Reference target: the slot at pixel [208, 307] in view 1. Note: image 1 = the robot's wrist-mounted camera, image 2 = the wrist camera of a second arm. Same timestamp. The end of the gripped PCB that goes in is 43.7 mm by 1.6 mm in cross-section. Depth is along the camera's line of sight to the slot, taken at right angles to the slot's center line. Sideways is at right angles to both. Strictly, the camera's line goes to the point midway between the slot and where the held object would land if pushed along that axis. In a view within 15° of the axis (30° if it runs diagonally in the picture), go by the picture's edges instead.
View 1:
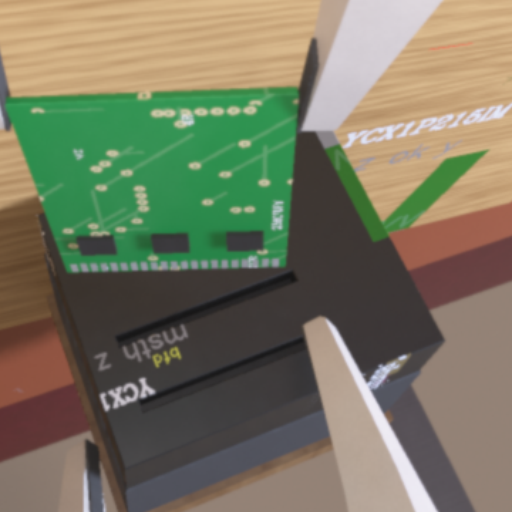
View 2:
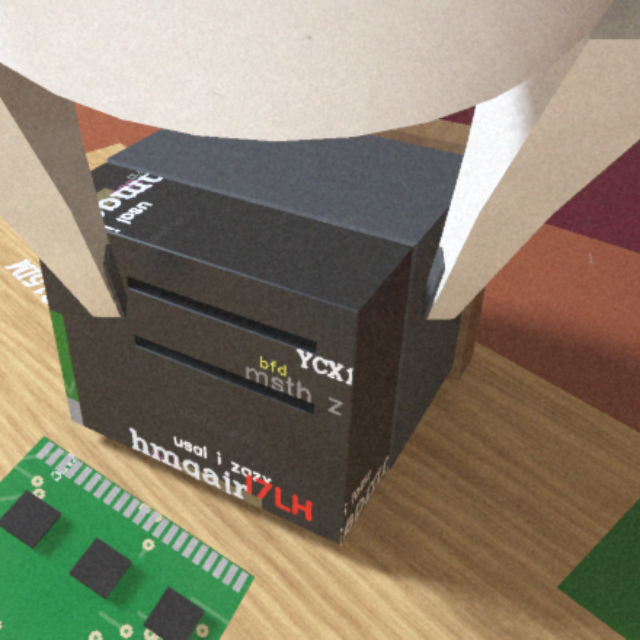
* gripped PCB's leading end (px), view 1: (175, 266)
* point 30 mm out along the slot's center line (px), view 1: (215, 261)
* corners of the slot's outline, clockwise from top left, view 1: (115, 336), (292, 269), (297, 280), (119, 347)
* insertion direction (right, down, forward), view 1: [-0.01, 0.51, 0.86]
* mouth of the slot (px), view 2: (218, 373)
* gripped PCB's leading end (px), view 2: (147, 506)
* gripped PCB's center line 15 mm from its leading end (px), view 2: (93, 578)
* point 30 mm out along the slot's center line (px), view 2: (127, 465)
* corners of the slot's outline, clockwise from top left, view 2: (133, 335), (313, 404), (313, 415), (134, 345)
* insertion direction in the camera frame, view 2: [0.50, -0.48, 0.72]
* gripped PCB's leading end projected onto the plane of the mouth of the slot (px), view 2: (255, 387)
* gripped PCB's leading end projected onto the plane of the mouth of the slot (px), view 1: (172, 320)
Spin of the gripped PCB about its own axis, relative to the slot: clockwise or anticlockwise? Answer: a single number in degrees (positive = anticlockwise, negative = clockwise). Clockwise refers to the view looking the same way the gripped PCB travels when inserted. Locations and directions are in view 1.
-21
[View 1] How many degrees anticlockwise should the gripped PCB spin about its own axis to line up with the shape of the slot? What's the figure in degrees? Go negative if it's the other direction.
21
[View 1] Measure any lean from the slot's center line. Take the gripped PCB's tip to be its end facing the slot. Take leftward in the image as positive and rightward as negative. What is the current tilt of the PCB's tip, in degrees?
-5°
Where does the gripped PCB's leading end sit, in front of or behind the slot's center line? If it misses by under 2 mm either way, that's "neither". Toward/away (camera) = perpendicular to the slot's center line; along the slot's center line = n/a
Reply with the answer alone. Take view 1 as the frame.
in front
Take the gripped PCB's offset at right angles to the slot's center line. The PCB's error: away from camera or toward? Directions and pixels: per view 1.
Toward the camera.
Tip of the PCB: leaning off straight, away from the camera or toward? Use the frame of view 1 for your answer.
Toward
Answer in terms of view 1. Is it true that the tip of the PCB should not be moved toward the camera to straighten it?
Yes
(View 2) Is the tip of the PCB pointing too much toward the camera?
Yes
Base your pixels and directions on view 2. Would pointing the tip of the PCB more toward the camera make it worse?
Yes
